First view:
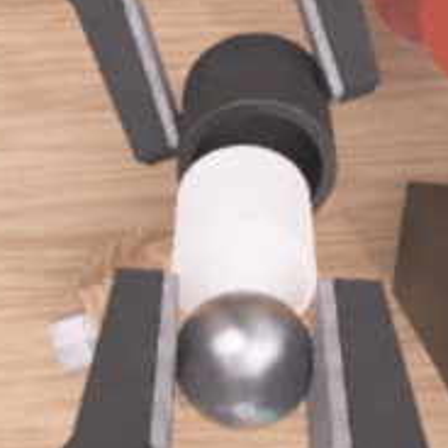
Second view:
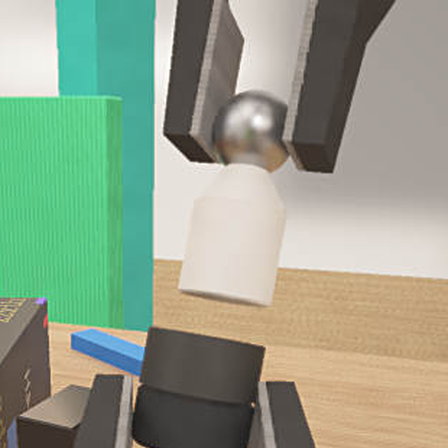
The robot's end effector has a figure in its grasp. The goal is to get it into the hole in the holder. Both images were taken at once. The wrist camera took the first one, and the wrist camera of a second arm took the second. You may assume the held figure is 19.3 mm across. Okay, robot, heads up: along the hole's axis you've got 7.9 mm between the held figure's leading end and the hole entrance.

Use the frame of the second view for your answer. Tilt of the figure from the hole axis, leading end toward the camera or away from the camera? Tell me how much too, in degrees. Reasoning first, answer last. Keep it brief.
Leading end at (223, 299)
30 mm back along its center line: (249, 156)
If it were straight, that would be at (249, 156)
The difference has a component of 0.0 px away from the camera
At about 1.39 px/mm, that's 0.0 / 1.39 = 0.0 mm
Its rear end leans asin(0.0 / 30) = 0° that way
So: 0°
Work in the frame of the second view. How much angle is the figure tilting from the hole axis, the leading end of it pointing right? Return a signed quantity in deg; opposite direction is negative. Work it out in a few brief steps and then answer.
Leading end at (223, 299)
30 mm back along its center line: (249, 156)
If it were straight, that would be at (249, 156)
The difference has a component of 0.0 px left
At about 4.88 px/mm, that's 0.0 / 4.88 = 0.0 mm
Its rear end leans asin(0.0 / 30) = 0° that way
So: 0
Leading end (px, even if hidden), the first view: (243, 200)
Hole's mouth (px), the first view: (256, 171)
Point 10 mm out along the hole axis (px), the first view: (257, 208)
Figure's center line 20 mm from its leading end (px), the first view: (243, 285)
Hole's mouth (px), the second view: (207, 335)
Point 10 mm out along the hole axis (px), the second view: (215, 288)
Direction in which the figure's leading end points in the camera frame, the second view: [-0.18, 0.98, 0.02]
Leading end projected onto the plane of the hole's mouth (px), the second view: (216, 337)
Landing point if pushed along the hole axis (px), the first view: (243, 171)
